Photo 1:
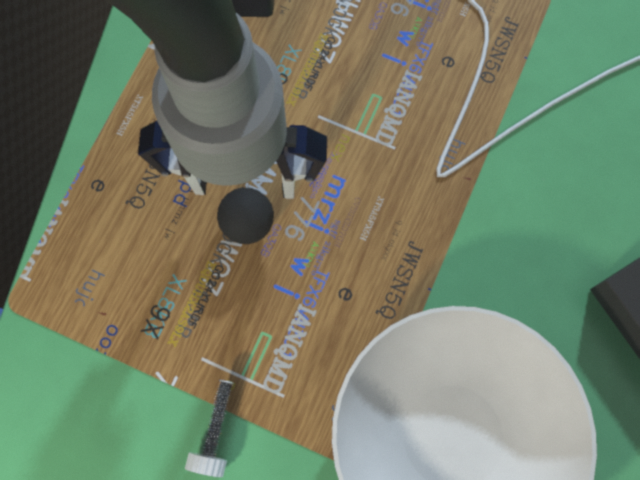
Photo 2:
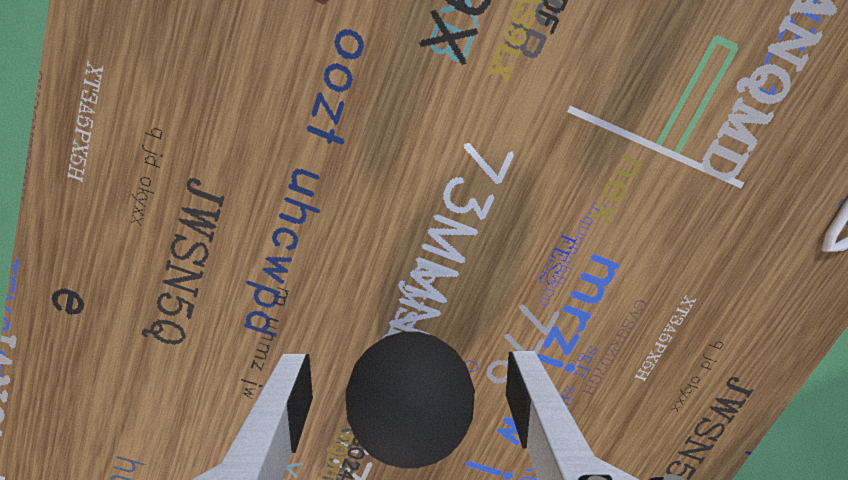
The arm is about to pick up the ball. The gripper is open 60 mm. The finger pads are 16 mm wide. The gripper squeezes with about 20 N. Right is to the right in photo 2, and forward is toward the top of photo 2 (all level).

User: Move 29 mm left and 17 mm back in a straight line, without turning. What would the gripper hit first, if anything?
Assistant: The ball
